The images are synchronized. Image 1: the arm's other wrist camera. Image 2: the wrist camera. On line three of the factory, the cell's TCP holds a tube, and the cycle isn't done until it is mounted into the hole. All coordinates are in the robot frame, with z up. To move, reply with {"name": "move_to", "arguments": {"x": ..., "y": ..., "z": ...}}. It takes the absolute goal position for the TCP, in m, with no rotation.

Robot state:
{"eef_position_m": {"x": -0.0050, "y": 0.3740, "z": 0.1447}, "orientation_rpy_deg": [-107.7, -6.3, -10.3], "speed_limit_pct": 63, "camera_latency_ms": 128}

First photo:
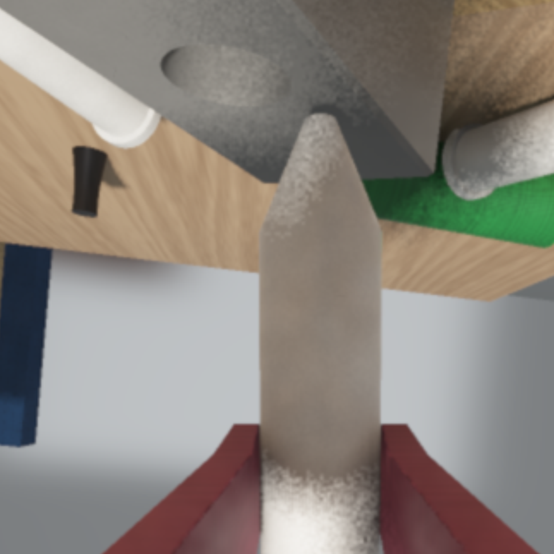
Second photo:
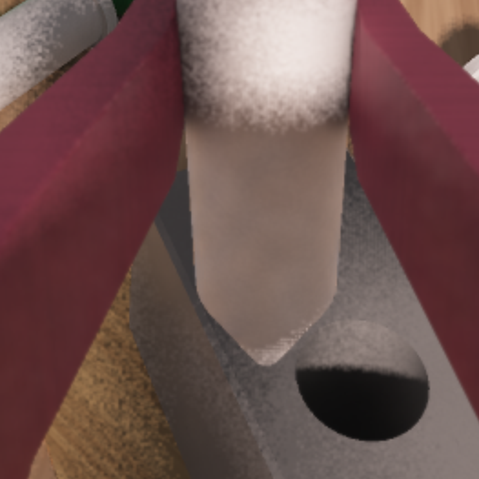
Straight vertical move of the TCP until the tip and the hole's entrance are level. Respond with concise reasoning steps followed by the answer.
Now at {"x": -0.0050, "y": 0.3740, "z": 0.1447}
Move by {"x": 0.0000, "y": 0.0000, "z": -0.0064}
x: -0.0050 + 0.0000 = -0.0050
y: 0.3740 + 0.0000 = 0.3740
z: 0.1447 - 0.0064 = 0.1383
=> {"name": "move_to", "arguments": {"x": -0.0050, "y": 0.3740, "z": 0.1383}}
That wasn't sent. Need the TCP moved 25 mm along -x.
{"name": "move_to", "arguments": {"x": -0.0300, "y": 0.3740, "z": 0.1447}}
